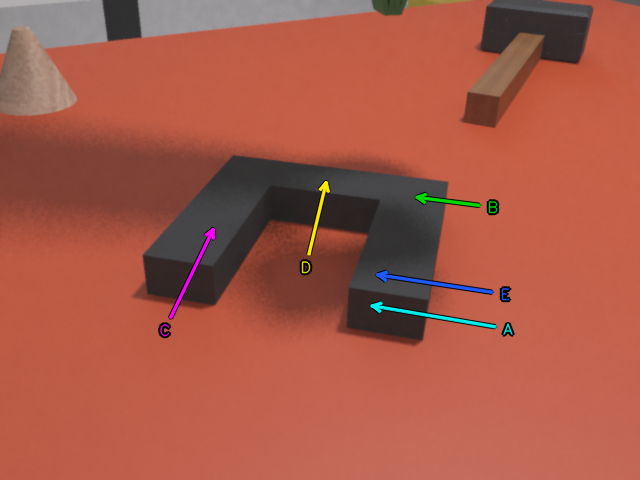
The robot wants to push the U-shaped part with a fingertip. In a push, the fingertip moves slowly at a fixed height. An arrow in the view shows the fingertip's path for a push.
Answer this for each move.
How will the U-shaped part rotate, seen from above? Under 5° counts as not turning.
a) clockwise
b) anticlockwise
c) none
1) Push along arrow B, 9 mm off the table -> b
